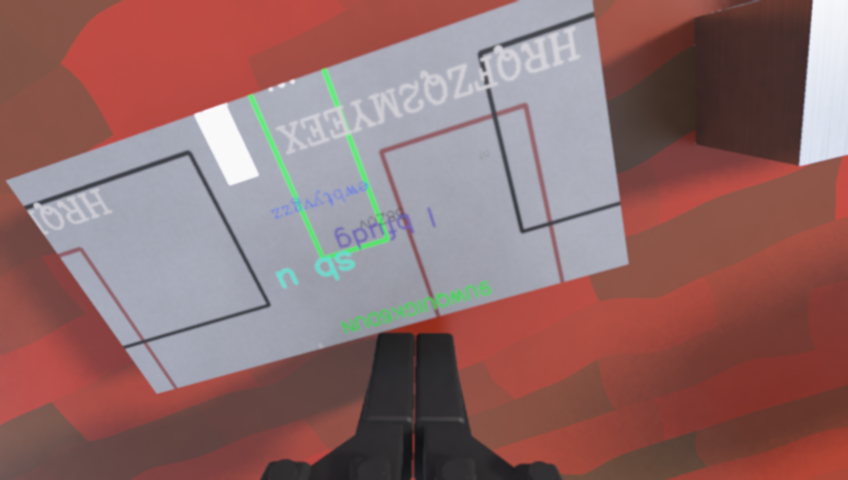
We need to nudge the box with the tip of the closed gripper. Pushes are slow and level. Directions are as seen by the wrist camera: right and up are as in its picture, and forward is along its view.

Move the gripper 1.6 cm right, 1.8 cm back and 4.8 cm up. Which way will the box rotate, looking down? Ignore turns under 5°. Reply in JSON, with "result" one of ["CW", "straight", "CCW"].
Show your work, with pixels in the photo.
The push goes from [415, 359] to [480, 183].
In the photo, it goes mostly up.
The center of mass is at [345, 202]. Projected to the push's height, it's at [349, 197].
The push's line passes right of the center of mass.
Pushing up, right of the center of mass, turns it counterclockwise.
Answer: {"result": "CCW"}

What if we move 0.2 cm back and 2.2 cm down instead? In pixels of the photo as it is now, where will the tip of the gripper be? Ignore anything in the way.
[414, 438]
